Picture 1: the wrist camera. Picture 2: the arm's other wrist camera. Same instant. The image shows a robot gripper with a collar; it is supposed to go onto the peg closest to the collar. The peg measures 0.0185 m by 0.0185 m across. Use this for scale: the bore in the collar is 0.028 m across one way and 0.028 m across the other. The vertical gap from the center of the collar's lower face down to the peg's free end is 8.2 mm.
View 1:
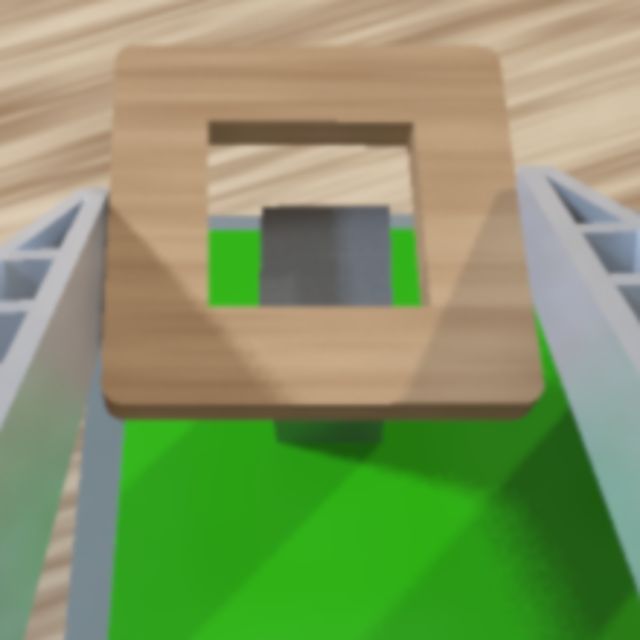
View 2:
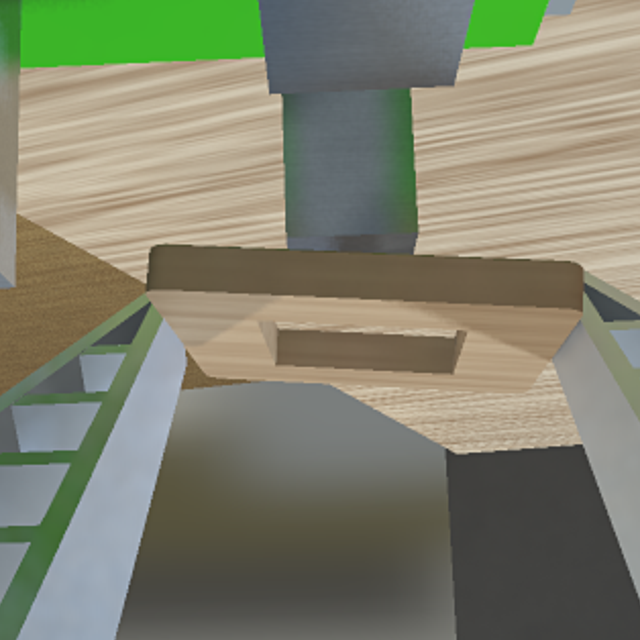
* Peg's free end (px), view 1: x=325, y=261
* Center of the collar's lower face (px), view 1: x=311, y=233
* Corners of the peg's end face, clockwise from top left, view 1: x=261, y=206, x=389, y=204, x=392, y=320, x=258, y=321
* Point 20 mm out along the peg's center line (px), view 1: x=323, y=188
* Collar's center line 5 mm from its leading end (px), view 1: x=314, y=214
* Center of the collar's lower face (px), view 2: x=364, y=309
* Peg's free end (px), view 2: x=350, y=256
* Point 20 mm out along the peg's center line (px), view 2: x=356, y=388
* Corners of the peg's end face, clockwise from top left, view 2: x=286, y=237, x=418, y=232, x=409, y=272, x=290, y=277
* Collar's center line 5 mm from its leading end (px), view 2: x=363, y=342
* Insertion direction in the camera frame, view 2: [-0.03, -0.98, 0.20]
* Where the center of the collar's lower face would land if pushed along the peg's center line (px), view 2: x=362, y=255
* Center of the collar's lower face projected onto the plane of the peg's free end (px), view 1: x=313, y=261
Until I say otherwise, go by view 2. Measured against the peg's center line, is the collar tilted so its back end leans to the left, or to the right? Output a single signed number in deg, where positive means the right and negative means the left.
-6
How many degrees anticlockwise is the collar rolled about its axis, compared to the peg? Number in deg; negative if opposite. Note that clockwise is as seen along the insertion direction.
2
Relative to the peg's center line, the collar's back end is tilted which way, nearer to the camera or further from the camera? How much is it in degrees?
0°
